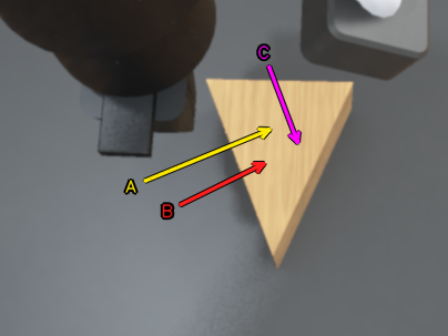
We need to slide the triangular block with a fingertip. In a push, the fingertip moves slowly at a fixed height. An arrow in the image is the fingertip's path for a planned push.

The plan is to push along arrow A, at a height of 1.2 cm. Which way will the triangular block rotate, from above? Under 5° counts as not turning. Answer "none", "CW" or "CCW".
CW
